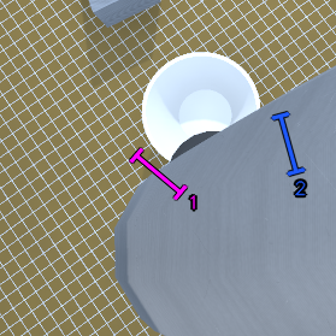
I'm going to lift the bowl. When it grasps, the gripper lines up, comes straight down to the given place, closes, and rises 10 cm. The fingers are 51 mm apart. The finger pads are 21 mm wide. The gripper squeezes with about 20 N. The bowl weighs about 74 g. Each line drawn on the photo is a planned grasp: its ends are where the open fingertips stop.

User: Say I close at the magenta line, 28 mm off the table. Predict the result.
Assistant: The fingers miss it, and close on air.
